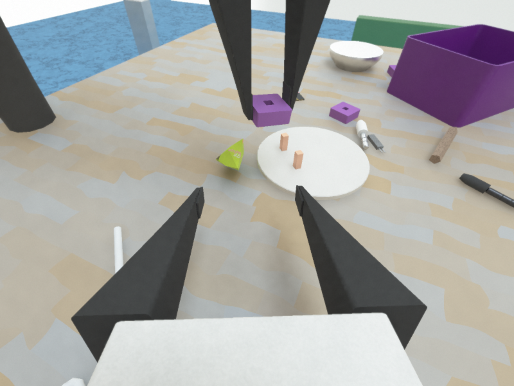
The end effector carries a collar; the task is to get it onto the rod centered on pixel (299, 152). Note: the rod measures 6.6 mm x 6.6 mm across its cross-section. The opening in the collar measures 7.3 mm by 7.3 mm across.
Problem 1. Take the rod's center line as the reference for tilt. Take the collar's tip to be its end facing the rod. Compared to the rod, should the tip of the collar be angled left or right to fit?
Right.
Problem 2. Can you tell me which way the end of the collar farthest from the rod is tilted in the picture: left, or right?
Right
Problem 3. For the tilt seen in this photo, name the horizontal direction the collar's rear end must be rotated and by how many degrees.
Left, 5°
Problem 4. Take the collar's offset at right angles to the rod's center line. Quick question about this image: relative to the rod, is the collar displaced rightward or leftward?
It's displaced leftward.
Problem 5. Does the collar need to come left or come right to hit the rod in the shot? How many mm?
Right, 33 mm
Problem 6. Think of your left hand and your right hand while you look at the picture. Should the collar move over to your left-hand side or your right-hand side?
It should move over to the right-hand side.
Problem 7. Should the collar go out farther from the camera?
Yes
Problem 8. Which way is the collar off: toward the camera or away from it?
Toward the camera, 19 mm.
